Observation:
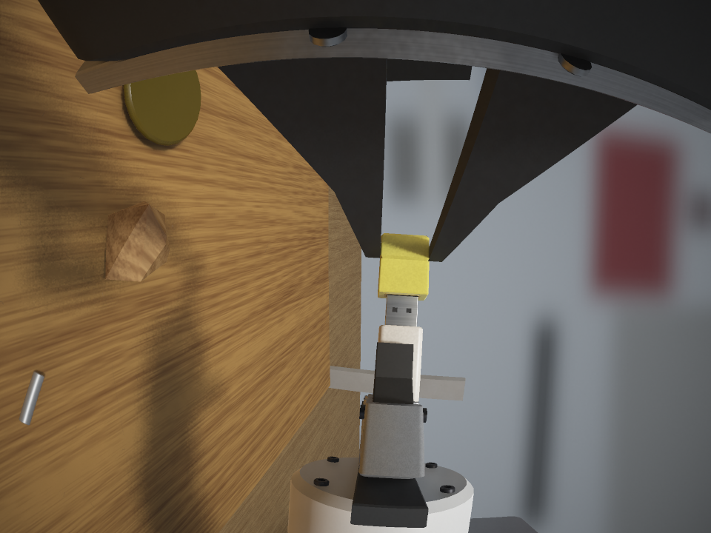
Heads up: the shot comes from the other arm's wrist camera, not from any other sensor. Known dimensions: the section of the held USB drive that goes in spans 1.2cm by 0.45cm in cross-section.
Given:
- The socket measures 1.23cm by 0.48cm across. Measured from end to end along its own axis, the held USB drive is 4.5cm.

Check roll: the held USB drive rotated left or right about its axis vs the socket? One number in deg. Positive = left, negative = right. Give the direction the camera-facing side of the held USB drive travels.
0.0

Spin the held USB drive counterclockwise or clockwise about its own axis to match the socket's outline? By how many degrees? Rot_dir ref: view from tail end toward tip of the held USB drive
0.0°

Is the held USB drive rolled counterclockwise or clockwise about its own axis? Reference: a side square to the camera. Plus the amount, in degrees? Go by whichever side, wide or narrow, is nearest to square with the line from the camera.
3.8° clockwise
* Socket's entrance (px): x=402, y=296
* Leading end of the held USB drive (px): x=402, y=296
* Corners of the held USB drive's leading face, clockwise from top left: x=386, y=294, x=418, y=296, x=416, y=298, x=386, y=297
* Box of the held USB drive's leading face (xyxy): [386, 294, 418, 298]
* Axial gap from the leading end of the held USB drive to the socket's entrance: 0.1 mm
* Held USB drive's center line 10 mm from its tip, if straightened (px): x=400, y=322
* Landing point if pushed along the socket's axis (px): x=402, y=296
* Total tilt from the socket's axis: 0.0°
